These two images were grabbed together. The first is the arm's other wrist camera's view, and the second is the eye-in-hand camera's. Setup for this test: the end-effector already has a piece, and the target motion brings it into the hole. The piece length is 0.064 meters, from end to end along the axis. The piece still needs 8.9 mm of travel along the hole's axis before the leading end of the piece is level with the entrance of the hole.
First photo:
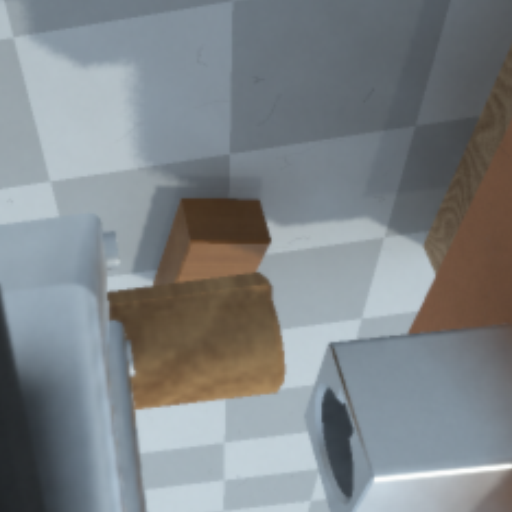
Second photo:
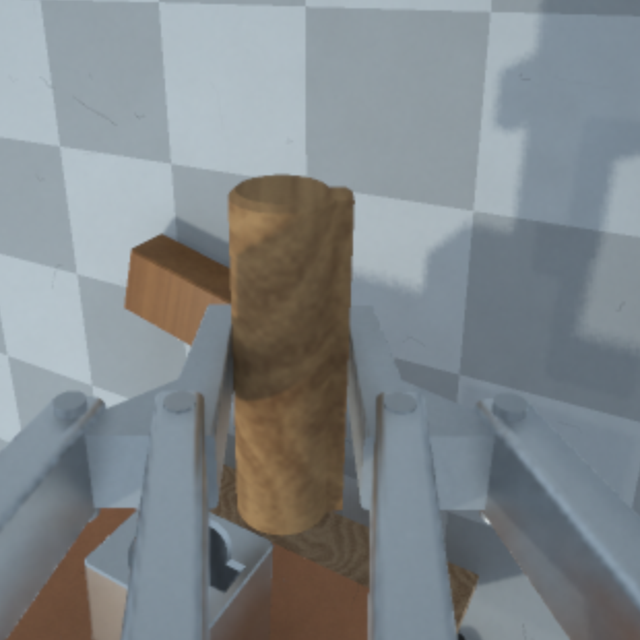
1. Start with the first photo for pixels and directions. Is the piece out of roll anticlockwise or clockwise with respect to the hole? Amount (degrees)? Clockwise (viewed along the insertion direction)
29.5° anticlockwise
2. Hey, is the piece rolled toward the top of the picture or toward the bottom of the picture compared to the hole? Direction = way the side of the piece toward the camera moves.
Up
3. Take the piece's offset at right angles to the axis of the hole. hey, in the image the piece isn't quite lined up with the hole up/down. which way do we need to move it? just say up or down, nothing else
down
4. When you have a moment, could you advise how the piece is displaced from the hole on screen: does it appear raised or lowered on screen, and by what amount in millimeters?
Raised, 18 mm
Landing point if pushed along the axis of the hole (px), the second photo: (280, 540)
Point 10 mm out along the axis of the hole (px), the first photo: (273, 448)
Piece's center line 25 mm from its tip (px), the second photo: (282, 396)
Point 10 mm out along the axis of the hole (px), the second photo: (179, 511)
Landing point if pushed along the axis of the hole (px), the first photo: (327, 333)
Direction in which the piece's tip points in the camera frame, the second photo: [0.00, 0.92, 0.39]
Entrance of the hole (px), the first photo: (332, 442)
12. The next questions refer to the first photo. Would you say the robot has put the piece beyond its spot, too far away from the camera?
No
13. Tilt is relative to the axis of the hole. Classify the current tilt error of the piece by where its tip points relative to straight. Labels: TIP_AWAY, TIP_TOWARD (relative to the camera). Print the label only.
TIP_TOWARD
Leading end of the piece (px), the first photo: (273, 339)
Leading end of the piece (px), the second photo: (282, 506)
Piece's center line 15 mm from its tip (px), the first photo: (182, 350)
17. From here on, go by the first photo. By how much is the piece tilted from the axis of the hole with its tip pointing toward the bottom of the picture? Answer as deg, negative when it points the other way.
-0.8
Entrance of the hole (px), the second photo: (180, 551)
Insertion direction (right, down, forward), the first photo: [0.99, -0.11, -0.03]
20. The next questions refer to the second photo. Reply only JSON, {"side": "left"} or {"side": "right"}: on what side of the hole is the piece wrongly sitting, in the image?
{"side": "right"}
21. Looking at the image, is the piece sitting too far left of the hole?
No
